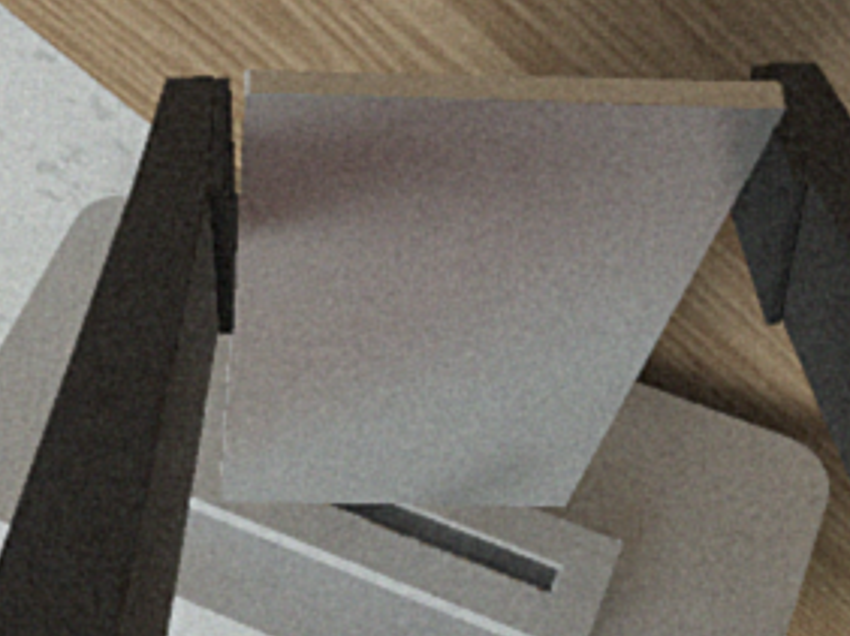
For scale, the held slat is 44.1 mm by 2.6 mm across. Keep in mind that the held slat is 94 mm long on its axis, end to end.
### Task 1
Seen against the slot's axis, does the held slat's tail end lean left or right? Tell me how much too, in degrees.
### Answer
5 degrees right

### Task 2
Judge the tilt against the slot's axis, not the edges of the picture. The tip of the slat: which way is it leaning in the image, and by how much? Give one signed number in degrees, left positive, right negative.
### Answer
5°

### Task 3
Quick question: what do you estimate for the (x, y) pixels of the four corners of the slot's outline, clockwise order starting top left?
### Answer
(242, 441), (559, 567), (550, 591), (231, 463)

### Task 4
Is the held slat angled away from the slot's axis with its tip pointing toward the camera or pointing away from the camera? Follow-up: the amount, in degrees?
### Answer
1 degree away

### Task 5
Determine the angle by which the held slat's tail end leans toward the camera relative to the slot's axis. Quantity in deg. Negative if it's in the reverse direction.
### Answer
1

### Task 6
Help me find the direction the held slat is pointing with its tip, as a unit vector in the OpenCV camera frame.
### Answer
[-0.04, 0.49, 0.87]

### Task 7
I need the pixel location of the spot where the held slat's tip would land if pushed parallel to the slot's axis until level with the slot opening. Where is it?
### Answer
(392, 514)

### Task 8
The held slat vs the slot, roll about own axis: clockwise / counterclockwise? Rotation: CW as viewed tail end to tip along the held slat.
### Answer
Counterclockwise

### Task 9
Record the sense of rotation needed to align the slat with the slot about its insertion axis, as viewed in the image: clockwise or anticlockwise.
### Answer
clockwise

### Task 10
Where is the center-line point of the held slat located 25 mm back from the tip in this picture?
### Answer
(416, 418)

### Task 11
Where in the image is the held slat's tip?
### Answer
(392, 494)

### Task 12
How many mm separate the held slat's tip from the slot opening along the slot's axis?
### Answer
6.8 mm

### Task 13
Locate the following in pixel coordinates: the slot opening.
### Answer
(391, 514)

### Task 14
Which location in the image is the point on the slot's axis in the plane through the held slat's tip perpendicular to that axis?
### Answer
(392, 495)

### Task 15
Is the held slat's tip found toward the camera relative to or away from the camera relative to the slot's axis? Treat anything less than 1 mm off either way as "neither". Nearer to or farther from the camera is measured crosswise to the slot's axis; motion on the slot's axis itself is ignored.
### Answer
neither

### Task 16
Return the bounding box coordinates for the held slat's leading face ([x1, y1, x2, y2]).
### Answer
[220, 482, 564, 506]
